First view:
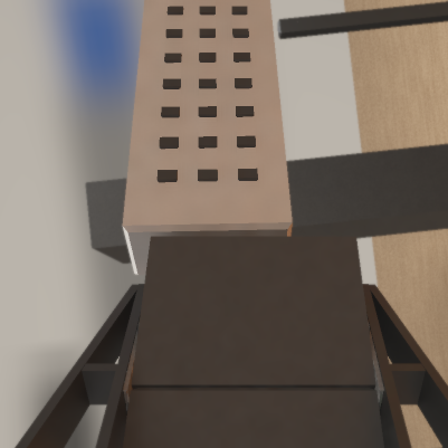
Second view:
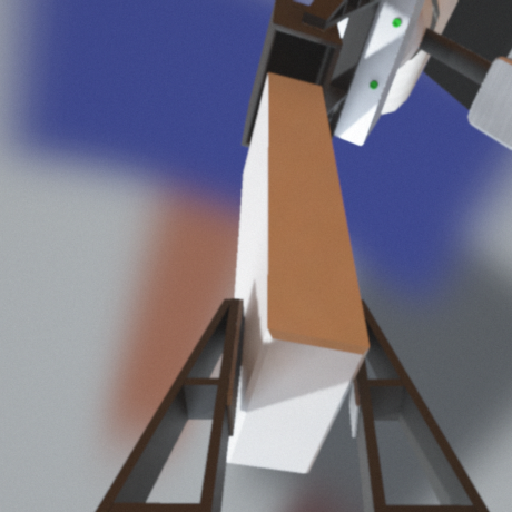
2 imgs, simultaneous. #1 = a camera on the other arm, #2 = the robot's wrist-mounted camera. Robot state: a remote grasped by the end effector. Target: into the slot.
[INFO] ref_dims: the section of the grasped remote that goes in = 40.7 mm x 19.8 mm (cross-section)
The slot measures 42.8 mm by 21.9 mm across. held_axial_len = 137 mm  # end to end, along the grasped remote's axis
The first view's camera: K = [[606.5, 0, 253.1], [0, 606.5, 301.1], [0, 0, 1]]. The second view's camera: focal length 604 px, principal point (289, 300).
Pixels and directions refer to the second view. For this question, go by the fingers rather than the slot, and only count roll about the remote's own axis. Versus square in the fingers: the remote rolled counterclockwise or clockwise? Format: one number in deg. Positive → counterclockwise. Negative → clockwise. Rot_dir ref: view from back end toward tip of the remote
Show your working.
Across its tip, its midline runs from (258, 125) to (302, 136)
Square in the fingers, that would run from (257, 130) to (303, 130)
So it's rolled about 15° clockwise
=> -15
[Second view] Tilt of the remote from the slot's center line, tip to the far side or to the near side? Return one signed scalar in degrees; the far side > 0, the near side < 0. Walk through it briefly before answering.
If it were straight, the remote would be seen about 21° from end-on
It's seen about 24° from end-on
Its back end leans 24 - 21 = 3° to the far side, so its tip points to the near side
=> -3
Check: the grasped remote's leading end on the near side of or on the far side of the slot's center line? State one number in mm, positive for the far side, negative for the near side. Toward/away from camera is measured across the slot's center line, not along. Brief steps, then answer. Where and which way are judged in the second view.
The second view: tip at (280, 130), slot at (289, 97)
The first view: tip at (209, 252), slot at (253, 270)
Let g be the gap along the axis, d the offset away from the second view's camera, and s the offset to the right in the second view
s ≈ -2.8 mm
In the second view it looks 12.0 mm out along the axis: 0.31 g + 0.95 d + 0.02 s = 12.0
In the first view it looks 4.5 mm out along the axis: 0.78 g + 0.15 d + 0.6 s = 4.5
Solving: g = 5.8 mm, d = 10.8 mm
=> 10.8
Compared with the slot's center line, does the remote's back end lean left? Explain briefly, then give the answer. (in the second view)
Tip at (280, 130)
50 mm back along its center line: (283, 197)
If it were straight, that would be at (277, 189)
The difference has a component of 5.9 px right
At about 3.19 px/mm, that's 5.9 / 3.19 = 1.8 mm
Its back end leans asin(1.8 / 50) = 2° that way, so its tip points left
=> No
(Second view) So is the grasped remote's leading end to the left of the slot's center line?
Yes
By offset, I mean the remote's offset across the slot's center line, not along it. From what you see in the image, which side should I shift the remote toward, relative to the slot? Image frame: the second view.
The right
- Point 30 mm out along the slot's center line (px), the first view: (253, 185)
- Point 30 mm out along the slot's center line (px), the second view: (288, 126)
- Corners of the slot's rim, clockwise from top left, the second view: (276, 30), (335, 48), (300, 156), (247, 142)
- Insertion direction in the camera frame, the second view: [0.01, -0.59, 0.81]
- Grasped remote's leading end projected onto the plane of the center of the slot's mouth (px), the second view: (281, 125)
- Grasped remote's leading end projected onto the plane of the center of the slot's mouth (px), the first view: (208, 271)
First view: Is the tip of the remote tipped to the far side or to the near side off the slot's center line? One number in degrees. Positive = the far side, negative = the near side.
3
